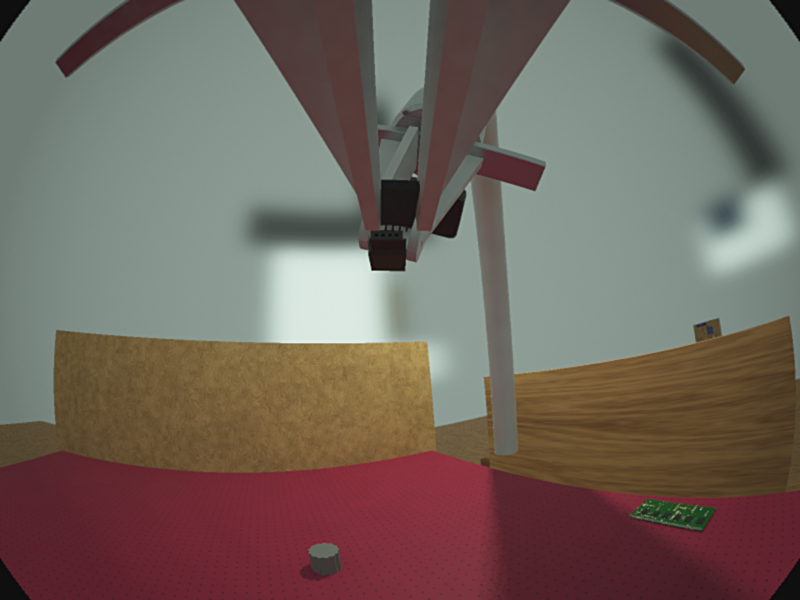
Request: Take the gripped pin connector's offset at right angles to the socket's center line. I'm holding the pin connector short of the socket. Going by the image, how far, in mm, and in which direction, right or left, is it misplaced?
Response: 4 mm, right

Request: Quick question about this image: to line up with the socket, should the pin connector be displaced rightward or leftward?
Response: It should be displaced leftward.

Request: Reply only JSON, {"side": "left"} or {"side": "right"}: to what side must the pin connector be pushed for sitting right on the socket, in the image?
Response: {"side": "left"}

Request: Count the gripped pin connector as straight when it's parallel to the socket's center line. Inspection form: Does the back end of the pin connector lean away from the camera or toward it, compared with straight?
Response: The back end leans 3.3° toward the camera.

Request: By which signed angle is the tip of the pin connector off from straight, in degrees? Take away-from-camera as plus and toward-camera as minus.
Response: +3.3°

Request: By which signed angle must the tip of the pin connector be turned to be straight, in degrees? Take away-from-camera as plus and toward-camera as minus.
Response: -3.3°

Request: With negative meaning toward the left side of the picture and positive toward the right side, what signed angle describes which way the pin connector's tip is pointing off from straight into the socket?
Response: -2.8°

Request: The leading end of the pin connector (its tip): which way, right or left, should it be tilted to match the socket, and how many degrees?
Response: Right, 2.8°
